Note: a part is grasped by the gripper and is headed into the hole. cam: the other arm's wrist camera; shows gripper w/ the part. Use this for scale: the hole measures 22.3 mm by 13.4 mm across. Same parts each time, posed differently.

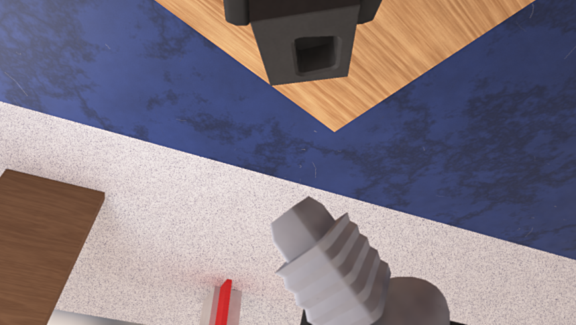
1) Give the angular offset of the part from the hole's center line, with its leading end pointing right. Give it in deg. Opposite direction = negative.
-33
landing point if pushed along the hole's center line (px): (281, 60)

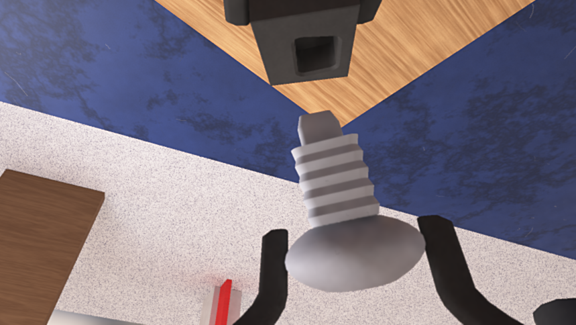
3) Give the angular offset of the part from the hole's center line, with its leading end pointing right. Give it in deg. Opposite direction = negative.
-9
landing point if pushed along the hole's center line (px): (309, 56)

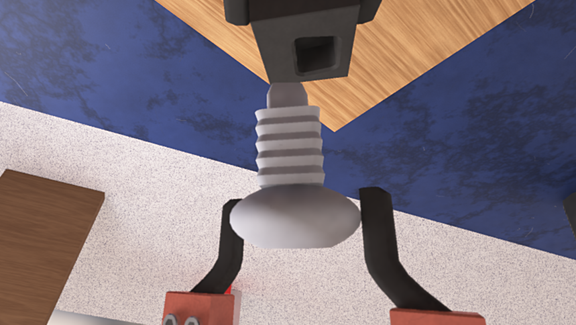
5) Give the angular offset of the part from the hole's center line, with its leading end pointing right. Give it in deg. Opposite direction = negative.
1
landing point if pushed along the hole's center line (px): (285, 57)

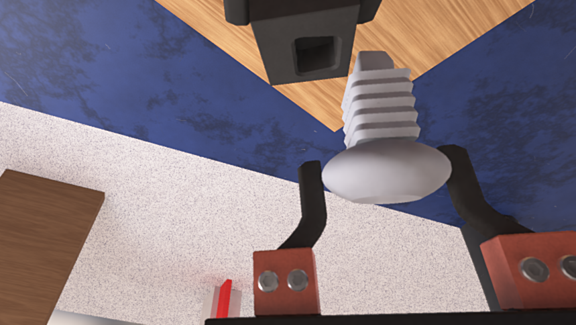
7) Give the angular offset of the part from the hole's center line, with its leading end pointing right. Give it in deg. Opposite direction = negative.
2
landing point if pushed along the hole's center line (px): (368, 62)
